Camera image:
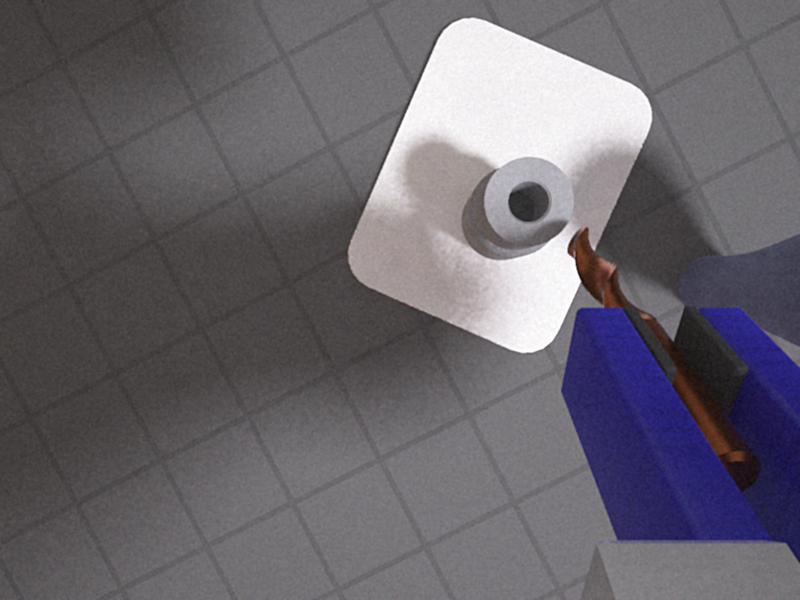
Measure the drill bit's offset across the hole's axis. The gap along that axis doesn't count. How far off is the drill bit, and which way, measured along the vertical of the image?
10.5 mm toward the bottom

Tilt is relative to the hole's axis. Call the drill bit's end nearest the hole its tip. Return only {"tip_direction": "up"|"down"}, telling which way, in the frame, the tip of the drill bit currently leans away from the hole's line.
{"tip_direction": "up"}

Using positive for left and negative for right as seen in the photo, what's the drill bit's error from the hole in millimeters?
-11.0 mm

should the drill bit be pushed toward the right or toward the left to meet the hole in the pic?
toward the left
